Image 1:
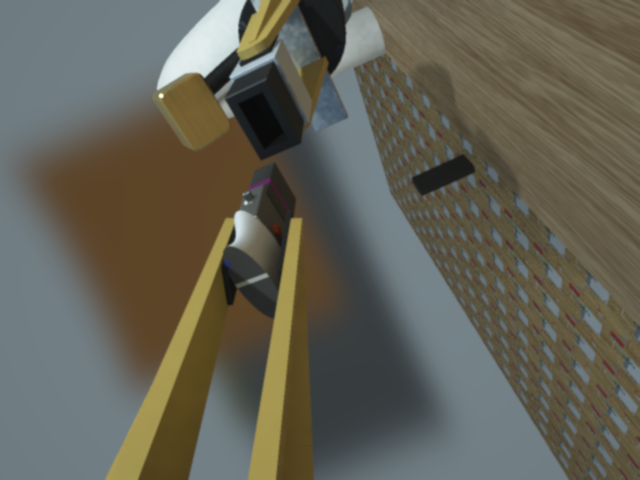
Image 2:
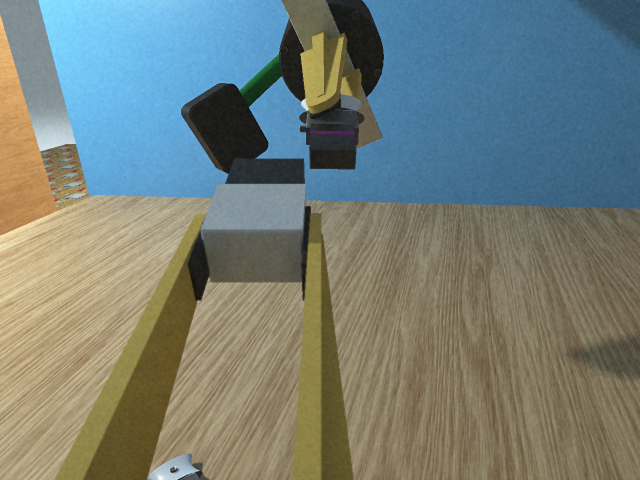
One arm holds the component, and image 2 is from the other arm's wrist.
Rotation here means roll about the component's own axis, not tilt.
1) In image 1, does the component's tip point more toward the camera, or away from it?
away

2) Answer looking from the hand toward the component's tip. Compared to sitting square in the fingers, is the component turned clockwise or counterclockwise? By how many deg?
counterclockwise, 25.1°

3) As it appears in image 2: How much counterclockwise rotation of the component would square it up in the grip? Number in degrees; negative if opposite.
+25.1

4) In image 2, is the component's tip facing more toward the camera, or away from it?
toward

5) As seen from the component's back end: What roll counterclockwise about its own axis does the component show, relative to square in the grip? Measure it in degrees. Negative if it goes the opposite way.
+25.1
